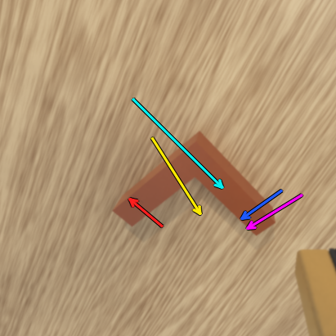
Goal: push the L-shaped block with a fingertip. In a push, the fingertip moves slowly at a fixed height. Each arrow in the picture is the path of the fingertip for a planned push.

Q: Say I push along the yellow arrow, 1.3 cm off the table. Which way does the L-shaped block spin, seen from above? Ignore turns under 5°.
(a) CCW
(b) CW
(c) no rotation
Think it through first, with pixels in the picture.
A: The push goes from (152, 138) to (200, 213).
In the picture, it goes mostly down.
The center of mass is at (197, 185).
The push's line passes left of the center of mass.
Pushing down, left of the center of mass, turns it counterclockwise.
Answer: a
